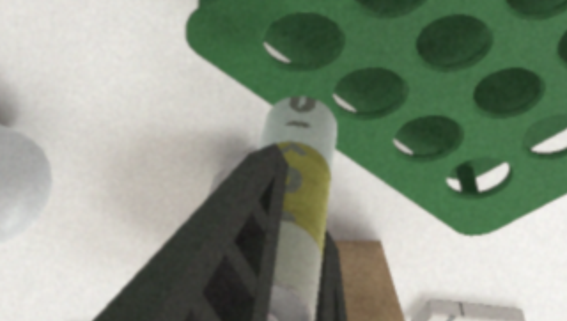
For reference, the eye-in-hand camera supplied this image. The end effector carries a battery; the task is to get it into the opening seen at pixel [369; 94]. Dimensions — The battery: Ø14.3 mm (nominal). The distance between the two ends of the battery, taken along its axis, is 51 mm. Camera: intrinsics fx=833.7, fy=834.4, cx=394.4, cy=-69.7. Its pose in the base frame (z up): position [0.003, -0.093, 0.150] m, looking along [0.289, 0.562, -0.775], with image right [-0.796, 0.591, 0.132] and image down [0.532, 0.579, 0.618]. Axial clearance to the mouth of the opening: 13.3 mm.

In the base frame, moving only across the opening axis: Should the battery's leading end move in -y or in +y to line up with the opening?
+y
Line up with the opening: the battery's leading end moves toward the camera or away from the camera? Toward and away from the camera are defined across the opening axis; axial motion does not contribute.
Away
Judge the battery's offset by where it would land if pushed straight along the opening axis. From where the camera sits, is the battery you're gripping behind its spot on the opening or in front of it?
In front
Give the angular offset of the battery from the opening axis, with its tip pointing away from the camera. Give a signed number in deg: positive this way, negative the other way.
20
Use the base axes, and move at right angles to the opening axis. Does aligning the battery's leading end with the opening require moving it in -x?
Yes
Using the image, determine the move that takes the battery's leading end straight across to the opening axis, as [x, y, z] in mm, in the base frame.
[-7.2, 15.3, 0.0]
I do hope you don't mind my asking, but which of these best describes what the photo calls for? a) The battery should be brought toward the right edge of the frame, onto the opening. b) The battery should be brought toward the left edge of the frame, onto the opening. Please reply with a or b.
a
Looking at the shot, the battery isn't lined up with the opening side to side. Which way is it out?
Left
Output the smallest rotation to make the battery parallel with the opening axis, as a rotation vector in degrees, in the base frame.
[-21, 6, 0]
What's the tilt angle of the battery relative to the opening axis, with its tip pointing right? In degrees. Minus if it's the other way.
7
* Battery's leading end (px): [300, 127]
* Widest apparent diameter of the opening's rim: 72 px
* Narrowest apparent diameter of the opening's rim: 47 px
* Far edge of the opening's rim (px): [371, 117]
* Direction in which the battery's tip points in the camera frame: [0.00, -0.32, 0.95]
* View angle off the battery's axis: 32°
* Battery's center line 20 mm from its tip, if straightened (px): [305, 217]
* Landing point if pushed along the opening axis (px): [298, 76]
